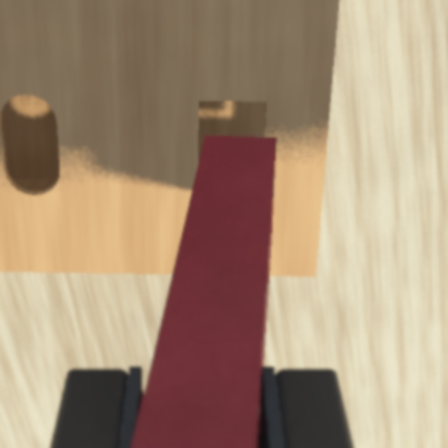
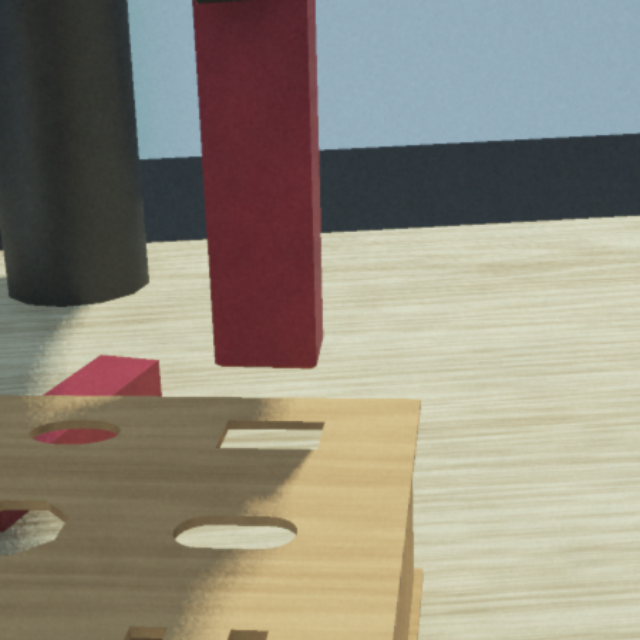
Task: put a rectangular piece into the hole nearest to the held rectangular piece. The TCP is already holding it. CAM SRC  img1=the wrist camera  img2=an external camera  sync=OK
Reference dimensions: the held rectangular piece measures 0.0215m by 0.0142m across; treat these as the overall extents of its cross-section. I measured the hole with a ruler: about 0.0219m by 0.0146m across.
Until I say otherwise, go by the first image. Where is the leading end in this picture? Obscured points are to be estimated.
[239, 183]
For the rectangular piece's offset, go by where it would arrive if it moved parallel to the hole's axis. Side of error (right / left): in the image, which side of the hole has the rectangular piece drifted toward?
Right
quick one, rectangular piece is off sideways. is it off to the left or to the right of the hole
to the right
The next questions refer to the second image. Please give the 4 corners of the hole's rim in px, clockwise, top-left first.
[228, 420], [325, 421], [317, 449], [215, 447]
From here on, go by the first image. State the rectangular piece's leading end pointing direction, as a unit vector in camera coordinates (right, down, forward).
[0.09, -0.54, 0.84]
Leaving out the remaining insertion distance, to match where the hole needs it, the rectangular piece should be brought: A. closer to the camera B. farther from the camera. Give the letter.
A
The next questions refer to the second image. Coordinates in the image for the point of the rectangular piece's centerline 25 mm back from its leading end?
[265, 246]
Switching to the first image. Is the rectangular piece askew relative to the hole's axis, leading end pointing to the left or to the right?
Right
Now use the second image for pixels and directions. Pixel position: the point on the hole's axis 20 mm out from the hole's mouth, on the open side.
[266, 348]
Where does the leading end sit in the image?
[270, 355]
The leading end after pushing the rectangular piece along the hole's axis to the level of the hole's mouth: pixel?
[274, 431]
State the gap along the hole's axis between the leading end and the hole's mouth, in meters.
0.018 m
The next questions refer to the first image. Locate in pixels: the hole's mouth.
[231, 149]
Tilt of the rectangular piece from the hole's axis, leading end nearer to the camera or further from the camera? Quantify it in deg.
Nearer, 1.2°
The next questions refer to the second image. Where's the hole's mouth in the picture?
[271, 434]
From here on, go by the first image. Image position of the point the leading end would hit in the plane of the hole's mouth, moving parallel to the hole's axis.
[237, 151]
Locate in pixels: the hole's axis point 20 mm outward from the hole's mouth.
[233, 185]
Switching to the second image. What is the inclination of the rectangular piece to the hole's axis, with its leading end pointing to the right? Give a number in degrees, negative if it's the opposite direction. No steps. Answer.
-0.7
